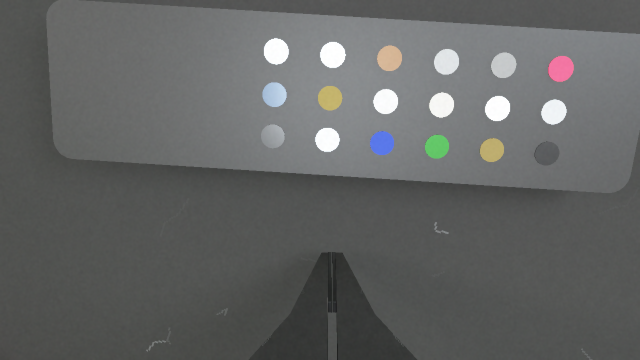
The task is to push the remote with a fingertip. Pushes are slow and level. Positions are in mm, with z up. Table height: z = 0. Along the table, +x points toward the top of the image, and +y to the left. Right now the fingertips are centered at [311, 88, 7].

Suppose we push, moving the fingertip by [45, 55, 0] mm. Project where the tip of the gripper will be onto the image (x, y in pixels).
[159, 122]

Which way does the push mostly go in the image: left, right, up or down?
left

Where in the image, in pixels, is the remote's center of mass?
[343, 98]

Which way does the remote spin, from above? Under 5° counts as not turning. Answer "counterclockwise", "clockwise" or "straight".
clockwise

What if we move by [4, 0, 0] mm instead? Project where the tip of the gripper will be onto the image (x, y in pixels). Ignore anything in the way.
[331, 245]
